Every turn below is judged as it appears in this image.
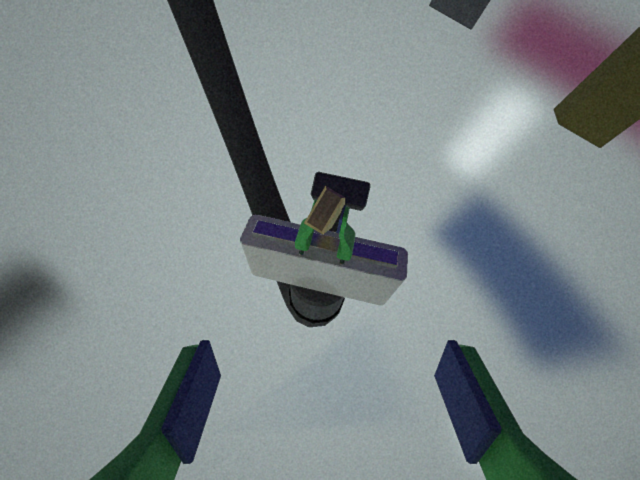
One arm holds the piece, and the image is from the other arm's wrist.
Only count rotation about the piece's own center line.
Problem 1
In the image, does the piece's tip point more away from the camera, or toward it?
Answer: toward
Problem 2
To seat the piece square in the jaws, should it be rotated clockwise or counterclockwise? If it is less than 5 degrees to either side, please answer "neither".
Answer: counterclockwise
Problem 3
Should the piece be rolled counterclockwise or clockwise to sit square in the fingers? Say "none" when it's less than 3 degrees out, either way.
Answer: counterclockwise
